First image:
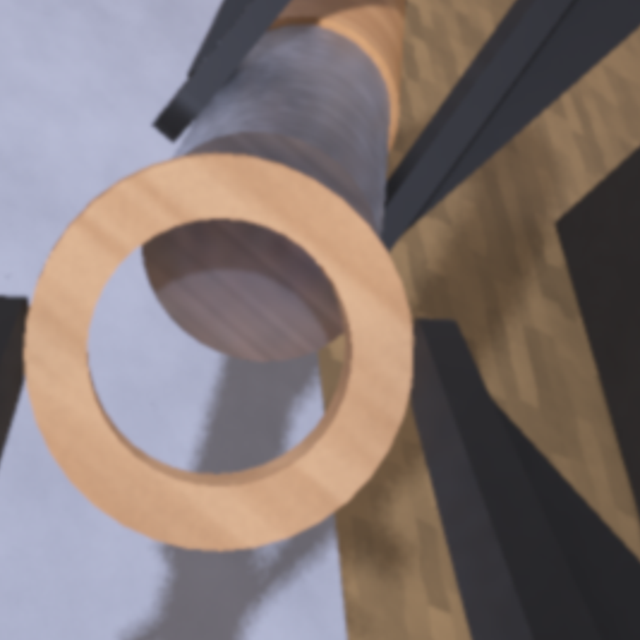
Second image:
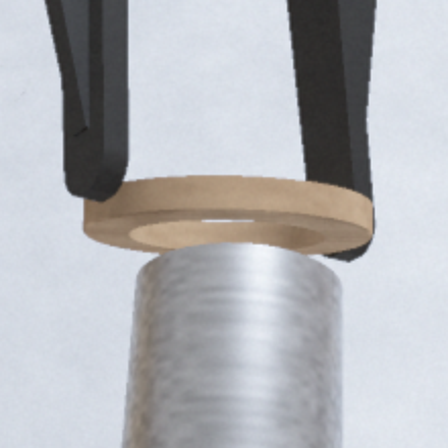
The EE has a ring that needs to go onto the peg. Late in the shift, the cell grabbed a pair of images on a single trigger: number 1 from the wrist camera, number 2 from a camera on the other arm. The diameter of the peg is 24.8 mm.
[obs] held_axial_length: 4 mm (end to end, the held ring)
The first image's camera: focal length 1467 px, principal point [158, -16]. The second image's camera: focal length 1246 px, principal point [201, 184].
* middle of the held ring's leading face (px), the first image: [216, 343]
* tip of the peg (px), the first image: [258, 247]
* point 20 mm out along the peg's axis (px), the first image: [234, 322]
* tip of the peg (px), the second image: [238, 288]
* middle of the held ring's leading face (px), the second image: [227, 237]
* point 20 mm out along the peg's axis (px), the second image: [244, 144]
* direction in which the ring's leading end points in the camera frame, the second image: [-0.02, 0.98, -0.20]
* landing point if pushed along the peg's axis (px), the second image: [223, 310]
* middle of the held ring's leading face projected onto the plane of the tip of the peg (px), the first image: [229, 304]
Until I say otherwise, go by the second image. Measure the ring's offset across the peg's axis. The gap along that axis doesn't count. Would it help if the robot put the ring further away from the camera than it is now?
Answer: No
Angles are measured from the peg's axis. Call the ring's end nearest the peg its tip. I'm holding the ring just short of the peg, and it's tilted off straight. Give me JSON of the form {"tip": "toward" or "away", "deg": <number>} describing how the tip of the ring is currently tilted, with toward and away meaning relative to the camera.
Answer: {"tip": "away", "deg": 17}
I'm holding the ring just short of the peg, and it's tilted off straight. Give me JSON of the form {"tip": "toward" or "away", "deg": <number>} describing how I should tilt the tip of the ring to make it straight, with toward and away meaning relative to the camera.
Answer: {"tip": "toward", "deg": 17}
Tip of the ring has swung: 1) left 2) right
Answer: 2
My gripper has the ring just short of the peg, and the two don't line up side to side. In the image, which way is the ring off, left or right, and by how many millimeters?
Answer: Left, 1.7 mm
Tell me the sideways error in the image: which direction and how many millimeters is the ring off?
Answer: Left, 1.7 mm
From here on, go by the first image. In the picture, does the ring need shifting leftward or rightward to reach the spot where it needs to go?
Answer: It needs shifting rightward.
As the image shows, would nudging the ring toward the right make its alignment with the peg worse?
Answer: No
